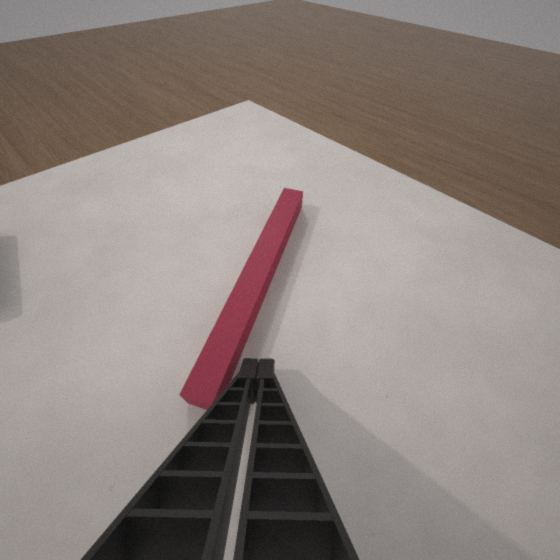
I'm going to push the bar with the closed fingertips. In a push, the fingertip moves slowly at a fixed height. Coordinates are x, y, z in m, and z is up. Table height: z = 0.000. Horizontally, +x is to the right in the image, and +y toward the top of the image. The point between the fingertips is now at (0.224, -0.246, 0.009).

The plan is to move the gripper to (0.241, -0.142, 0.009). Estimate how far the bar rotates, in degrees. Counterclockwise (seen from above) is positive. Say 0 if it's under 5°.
0
